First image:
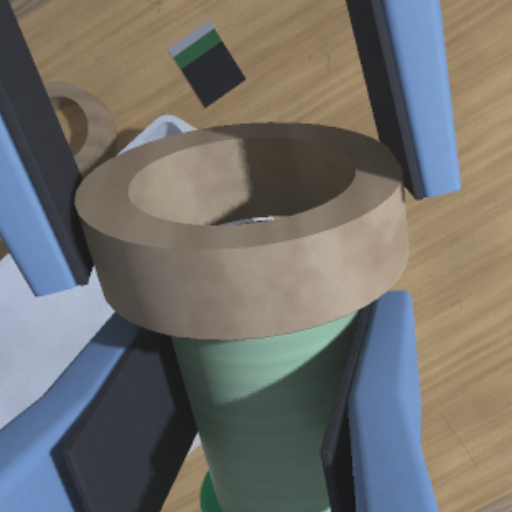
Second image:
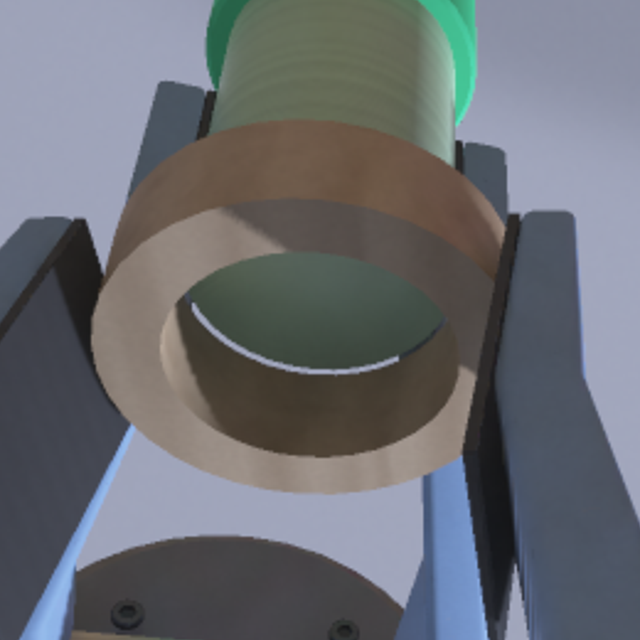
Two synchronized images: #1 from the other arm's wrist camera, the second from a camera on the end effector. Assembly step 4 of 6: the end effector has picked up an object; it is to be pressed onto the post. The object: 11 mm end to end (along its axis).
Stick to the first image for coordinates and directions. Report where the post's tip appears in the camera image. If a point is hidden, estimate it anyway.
(261, 263)
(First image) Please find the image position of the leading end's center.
(260, 261)
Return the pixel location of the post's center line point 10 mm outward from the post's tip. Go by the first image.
(246, 188)
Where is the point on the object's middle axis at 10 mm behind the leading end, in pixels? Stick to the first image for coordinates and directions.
(246, 185)
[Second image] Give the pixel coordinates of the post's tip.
(321, 277)
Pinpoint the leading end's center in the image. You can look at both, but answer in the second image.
(321, 279)
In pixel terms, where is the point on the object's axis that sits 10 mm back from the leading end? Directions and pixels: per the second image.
(314, 354)
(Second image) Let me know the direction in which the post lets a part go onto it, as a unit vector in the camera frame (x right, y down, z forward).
[-0.11, -0.71, 0.69]
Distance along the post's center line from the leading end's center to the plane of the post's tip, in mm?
0.3 mm
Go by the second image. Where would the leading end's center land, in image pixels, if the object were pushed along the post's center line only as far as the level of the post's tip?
(321, 277)
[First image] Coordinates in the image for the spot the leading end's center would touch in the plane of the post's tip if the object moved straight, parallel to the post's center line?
(261, 263)
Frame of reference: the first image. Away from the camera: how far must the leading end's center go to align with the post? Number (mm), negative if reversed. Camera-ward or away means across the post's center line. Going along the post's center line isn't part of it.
0.0
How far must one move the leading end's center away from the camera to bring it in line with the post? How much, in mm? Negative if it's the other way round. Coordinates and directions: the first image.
0.0
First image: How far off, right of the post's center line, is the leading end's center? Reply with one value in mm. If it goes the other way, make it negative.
0.0
